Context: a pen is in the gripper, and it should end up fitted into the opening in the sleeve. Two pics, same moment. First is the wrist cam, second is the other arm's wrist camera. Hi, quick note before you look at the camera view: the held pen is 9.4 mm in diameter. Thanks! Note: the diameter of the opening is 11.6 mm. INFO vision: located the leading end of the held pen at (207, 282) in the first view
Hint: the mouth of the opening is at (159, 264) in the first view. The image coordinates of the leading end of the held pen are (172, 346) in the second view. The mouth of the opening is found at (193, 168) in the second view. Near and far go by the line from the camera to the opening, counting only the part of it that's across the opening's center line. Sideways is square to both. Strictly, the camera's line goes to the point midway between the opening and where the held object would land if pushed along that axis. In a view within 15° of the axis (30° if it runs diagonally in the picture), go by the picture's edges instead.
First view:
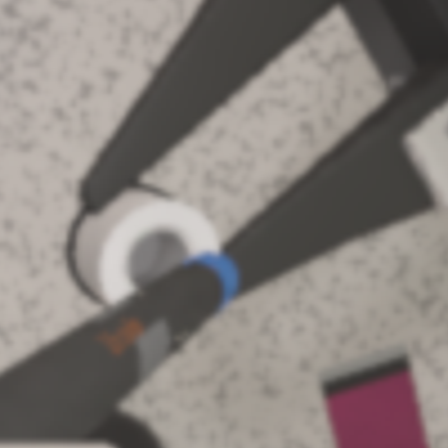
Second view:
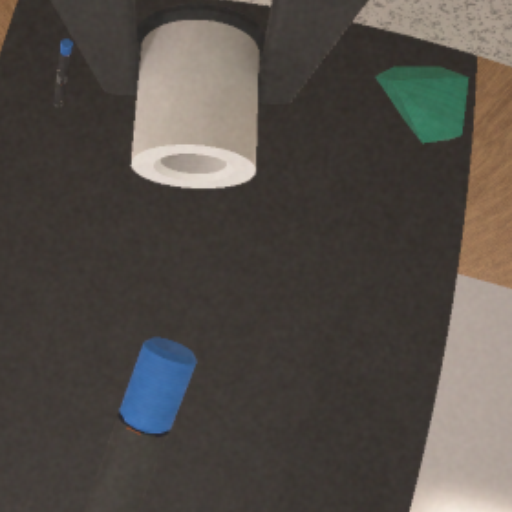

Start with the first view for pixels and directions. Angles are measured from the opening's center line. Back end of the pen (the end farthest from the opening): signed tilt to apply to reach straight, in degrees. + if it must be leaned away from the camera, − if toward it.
23.4°
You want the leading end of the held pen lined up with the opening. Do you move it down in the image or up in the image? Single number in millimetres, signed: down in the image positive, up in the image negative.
1
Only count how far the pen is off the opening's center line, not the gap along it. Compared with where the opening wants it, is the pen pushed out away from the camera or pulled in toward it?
Pulled in
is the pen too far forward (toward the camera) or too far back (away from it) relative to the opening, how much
too far forward, 1 mm
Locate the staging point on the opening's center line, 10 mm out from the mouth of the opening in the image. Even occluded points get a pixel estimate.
(174, 272)
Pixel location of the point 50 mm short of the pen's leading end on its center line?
(143, 330)
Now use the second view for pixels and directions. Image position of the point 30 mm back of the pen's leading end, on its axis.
(116, 496)
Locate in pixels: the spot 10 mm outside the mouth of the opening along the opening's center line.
(190, 222)
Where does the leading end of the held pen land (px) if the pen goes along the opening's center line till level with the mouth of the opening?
(183, 167)
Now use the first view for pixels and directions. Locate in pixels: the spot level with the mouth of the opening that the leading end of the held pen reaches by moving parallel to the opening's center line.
(156, 255)
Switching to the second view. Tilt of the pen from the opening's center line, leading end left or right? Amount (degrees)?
Right, 16.4°
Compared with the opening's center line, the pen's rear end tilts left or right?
Left
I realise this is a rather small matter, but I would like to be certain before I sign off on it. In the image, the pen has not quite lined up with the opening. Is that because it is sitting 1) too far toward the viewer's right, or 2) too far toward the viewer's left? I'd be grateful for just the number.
2
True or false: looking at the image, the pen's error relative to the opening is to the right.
False
